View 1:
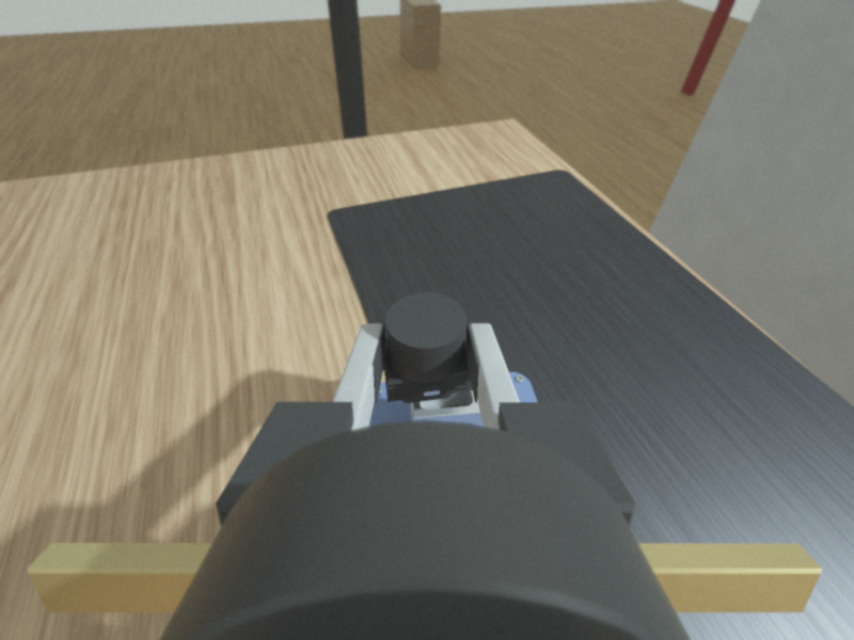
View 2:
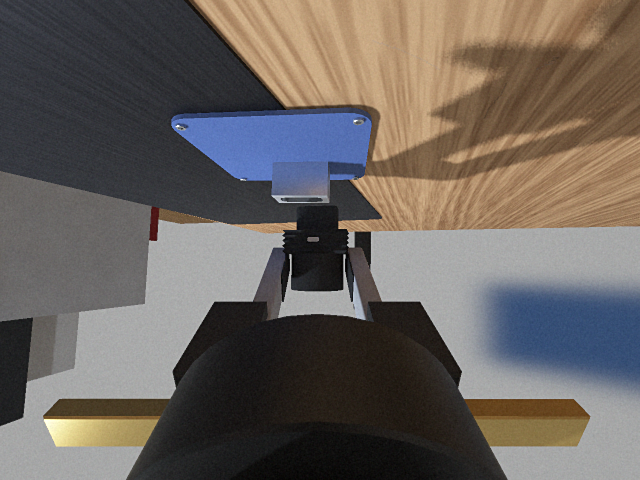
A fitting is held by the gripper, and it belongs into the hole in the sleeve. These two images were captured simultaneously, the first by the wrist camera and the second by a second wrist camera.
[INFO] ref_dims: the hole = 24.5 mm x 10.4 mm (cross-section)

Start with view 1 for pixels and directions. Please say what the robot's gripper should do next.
Turn the fitting 2.6 degrees clockwise, as seen from its rear end. Shift the fitting 9.3 mm right. Then guide it straight in.
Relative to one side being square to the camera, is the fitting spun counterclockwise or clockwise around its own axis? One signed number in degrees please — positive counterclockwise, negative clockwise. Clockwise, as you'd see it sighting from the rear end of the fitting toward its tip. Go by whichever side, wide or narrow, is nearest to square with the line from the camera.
9.1
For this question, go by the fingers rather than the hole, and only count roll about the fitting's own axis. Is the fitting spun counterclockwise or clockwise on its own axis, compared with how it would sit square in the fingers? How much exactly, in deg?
9.1 degrees counterclockwise
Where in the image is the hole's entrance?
(446, 398)
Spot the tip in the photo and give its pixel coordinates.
(426, 392)
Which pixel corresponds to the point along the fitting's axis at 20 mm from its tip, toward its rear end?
(426, 364)
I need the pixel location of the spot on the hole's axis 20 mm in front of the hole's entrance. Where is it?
(448, 372)
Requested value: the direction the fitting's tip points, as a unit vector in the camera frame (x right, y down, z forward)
[0.00, 0.70, 0.72]
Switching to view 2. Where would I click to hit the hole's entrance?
(301, 199)
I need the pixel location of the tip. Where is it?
(317, 207)
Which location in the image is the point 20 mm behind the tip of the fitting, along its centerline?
(317, 241)
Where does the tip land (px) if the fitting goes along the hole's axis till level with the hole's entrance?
(317, 200)
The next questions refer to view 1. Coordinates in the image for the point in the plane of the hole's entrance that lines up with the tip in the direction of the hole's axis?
(425, 397)
